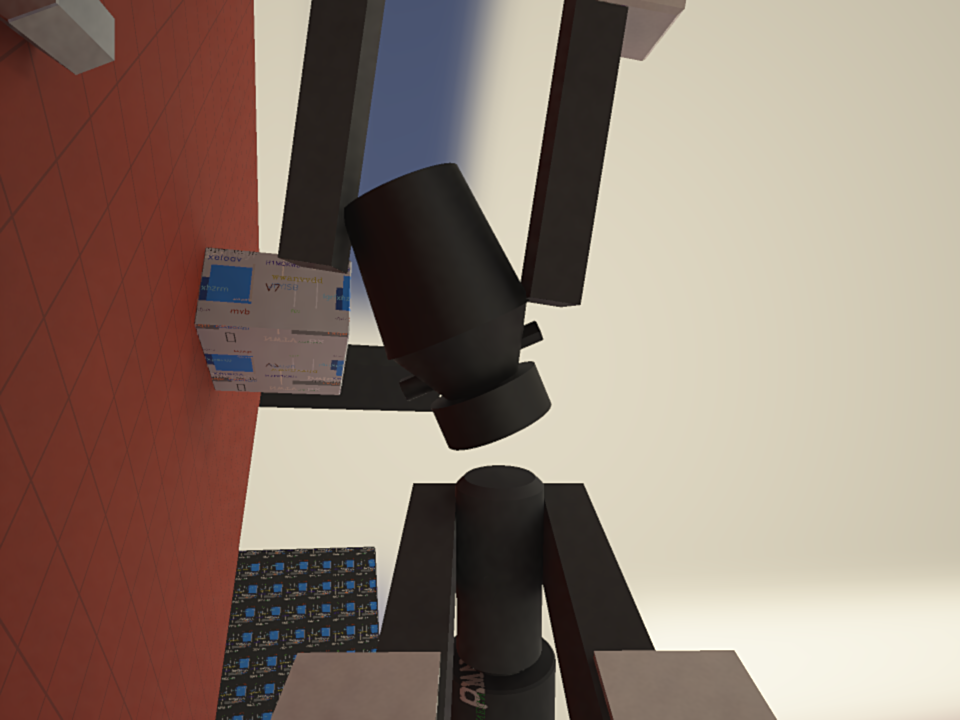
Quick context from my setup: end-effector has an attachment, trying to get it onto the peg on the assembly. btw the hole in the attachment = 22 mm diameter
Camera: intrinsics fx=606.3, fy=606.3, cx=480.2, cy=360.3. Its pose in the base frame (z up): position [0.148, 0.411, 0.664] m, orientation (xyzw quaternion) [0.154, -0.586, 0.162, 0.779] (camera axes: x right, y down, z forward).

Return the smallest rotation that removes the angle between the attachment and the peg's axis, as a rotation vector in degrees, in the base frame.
[-18, -13, 6]

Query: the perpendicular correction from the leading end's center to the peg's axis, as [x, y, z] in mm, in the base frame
[-0.1, -0.1, 0.1]

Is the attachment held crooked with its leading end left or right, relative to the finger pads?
right

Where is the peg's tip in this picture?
[499, 476]

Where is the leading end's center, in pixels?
[499, 425]

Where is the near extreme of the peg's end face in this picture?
[499, 488]

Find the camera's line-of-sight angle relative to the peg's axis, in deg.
71

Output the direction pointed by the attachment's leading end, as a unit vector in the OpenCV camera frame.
[0.39, 0.91, 0.12]

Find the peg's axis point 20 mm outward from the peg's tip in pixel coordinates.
[500, 391]

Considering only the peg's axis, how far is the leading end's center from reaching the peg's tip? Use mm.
12.2 mm

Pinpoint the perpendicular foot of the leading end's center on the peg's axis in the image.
[500, 425]

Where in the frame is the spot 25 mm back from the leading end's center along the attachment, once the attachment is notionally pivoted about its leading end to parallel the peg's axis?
[500, 315]

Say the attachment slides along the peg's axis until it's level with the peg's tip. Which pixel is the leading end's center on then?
[499, 476]
